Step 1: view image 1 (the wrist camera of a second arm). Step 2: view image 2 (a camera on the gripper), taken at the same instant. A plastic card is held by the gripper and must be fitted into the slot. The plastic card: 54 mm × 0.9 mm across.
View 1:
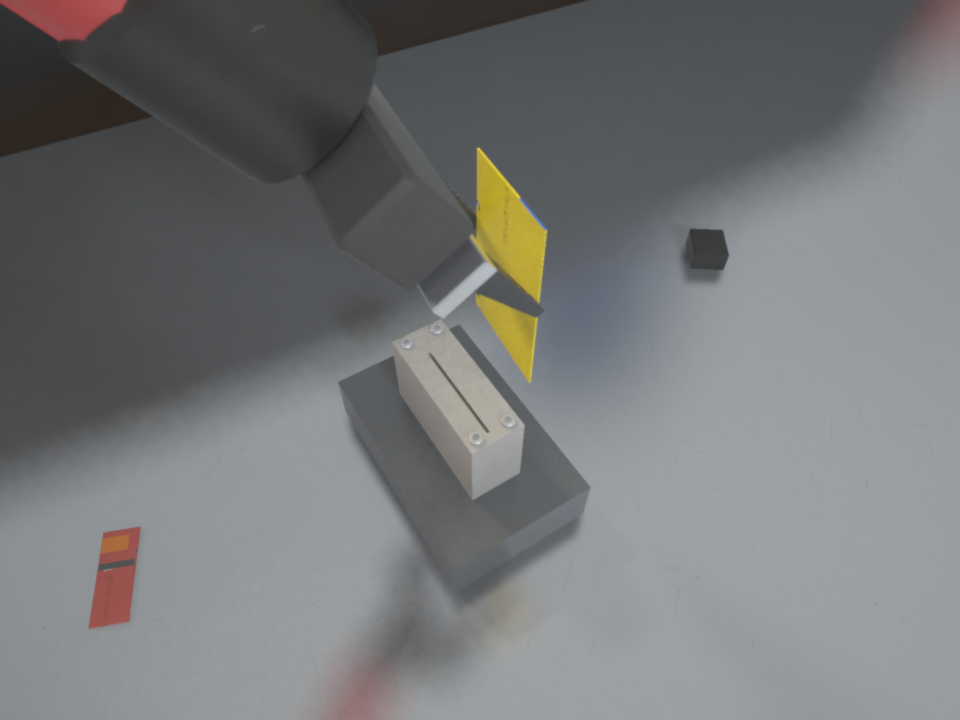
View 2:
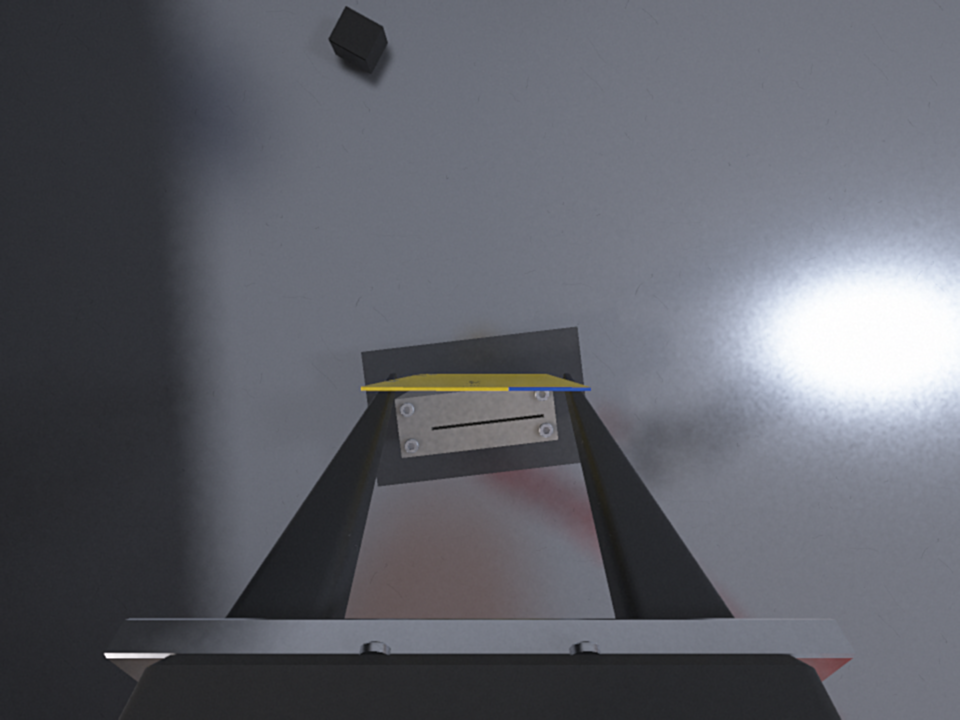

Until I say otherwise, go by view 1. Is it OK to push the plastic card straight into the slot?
No. Swing the plastic card's tail end 2° toward the viewer, pivoting on its tip. Roll it 7° anticlockwise, as seen from its tail end. Shift the plastic card 21 mm to the left and 13 mm toward the viewer. Then slide it straight in.
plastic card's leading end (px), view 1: [501, 340]
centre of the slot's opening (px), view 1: [457, 391]
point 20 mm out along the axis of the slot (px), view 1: [456, 365]
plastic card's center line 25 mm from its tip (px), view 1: [503, 302]
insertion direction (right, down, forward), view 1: [0.00, 0.61, 0.79]
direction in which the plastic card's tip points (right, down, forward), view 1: [-0.01, 0.64, 0.77]
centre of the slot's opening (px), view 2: [487, 422]
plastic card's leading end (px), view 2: [483, 375]
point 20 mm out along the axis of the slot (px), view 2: [488, 429]
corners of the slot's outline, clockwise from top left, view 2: [432, 426], [542, 414], [542, 417], [433, 430]
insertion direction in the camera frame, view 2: [0.00, -0.03, 1.00]
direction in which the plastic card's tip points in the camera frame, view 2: [0.03, 0.00, 1.00]
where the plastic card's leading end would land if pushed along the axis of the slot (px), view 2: [483, 372]
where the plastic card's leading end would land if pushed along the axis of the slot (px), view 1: [500, 370]
